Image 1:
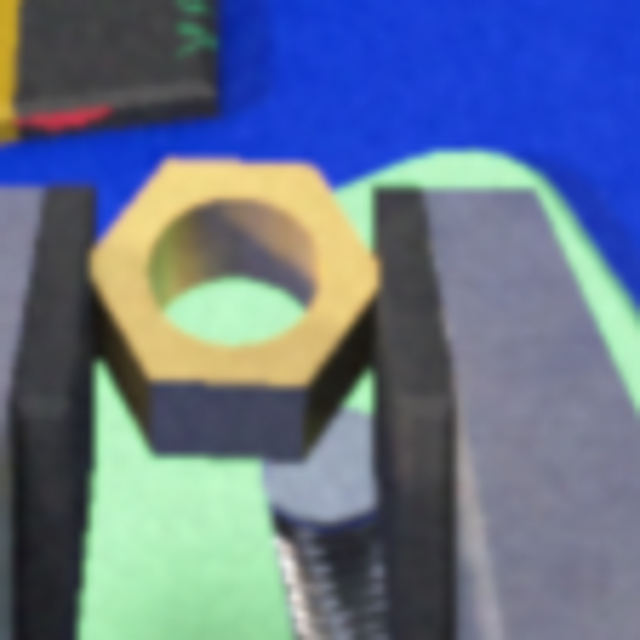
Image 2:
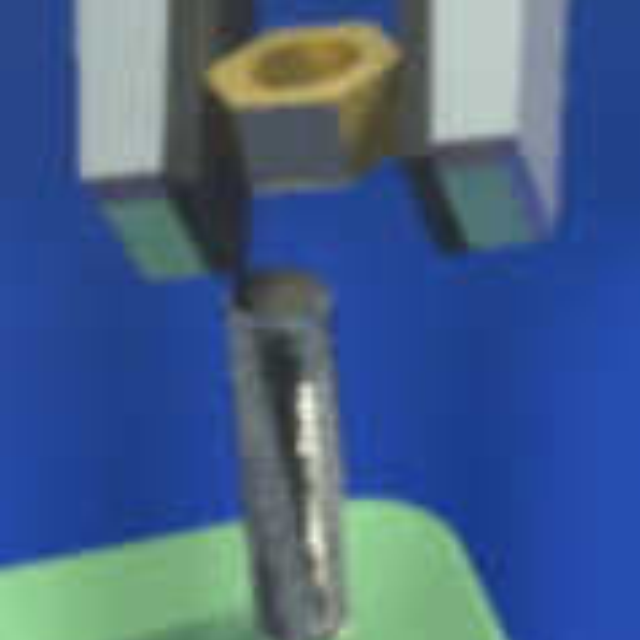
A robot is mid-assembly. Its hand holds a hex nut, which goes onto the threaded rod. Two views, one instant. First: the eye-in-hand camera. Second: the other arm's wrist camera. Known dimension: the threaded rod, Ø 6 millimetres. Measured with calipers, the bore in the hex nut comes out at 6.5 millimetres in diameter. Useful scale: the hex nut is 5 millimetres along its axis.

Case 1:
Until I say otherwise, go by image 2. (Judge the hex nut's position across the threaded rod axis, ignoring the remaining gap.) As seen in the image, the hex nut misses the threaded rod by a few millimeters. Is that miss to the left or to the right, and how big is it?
To the right, 2.9 mm

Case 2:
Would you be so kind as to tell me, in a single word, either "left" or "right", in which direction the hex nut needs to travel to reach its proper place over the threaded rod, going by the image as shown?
left

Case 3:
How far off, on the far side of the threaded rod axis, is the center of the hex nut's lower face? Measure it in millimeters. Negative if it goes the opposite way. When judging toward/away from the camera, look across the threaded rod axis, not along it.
+1.2

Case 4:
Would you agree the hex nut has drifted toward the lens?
No

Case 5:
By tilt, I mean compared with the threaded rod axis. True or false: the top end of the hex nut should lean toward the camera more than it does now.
True

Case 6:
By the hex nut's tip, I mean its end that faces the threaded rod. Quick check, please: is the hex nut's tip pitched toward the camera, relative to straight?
Yes

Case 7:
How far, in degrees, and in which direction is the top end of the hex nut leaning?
7° to the left

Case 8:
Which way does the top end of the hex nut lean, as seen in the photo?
Left
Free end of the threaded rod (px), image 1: (333, 462)
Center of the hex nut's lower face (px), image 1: (234, 353)
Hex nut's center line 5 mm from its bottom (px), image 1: (234, 270)
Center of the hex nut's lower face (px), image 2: (320, 150)
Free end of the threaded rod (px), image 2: (277, 294)
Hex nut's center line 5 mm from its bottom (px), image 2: (303, 65)
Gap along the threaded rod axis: 8.4 mm
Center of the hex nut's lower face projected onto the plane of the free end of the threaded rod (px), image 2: (328, 278)
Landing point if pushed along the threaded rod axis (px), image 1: (267, 504)
